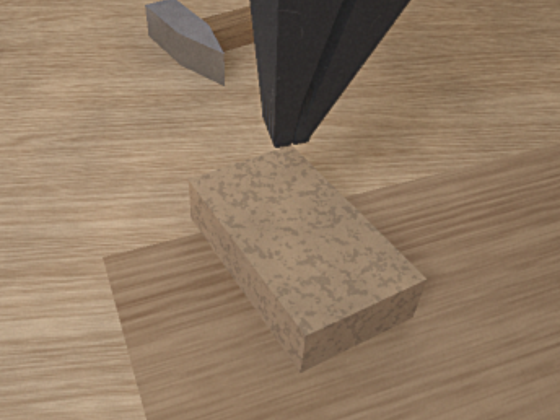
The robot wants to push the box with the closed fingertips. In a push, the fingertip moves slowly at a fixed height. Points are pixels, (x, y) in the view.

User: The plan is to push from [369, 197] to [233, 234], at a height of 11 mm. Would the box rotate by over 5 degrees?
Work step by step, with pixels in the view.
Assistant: In the view, it goes mostly left.
The center of mass is at [295, 245]. Projected to the push's height, it's at [294, 249].
The push's line passes above the center of mass.
Pushing left, above the center of mass, turns it counterclockwise.
Answer: Yes.
